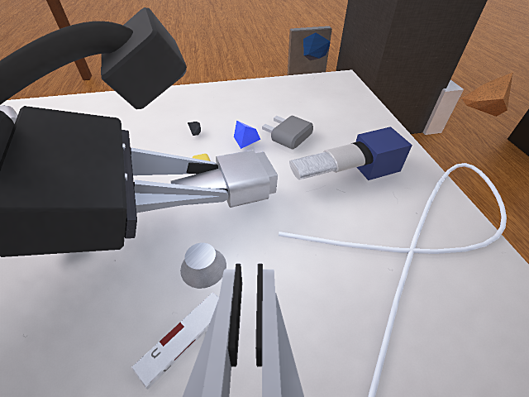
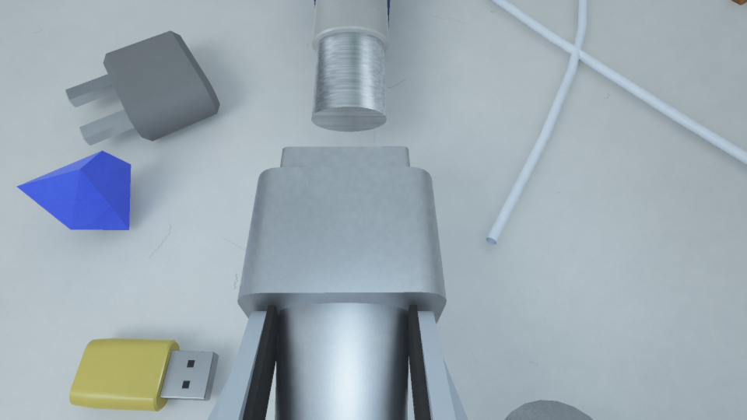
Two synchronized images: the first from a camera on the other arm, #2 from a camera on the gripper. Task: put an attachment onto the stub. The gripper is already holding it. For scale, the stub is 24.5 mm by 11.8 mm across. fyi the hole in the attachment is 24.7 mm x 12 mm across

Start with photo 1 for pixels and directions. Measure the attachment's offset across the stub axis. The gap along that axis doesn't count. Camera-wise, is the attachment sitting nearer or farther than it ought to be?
nearer
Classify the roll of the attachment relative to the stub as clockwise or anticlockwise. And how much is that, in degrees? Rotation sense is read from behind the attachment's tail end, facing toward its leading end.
0 degrees
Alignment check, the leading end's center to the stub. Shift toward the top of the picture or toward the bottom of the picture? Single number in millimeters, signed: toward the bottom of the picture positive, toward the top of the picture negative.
3.7
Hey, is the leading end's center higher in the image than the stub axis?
yes
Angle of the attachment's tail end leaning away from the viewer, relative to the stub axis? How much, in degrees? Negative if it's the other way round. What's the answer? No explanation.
-3
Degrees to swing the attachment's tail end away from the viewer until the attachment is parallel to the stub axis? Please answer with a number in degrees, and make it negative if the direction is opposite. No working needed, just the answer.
3
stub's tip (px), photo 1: (294, 170)
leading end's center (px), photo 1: (269, 171)
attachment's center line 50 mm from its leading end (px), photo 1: (213, 183)
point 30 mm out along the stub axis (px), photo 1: (263, 178)
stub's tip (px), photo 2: (348, 119)
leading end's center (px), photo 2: (346, 170)
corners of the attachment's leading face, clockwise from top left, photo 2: (281, 146), (409, 145), (402, 192), (292, 192)
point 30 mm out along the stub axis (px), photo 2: (347, 198)
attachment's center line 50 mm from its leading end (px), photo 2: (342, 350)
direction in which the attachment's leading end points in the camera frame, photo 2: [-0.01, -0.84, 0.55]
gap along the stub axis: 24.0 mm
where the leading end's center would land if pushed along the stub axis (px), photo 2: (348, 108)
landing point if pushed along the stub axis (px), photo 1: (295, 165)
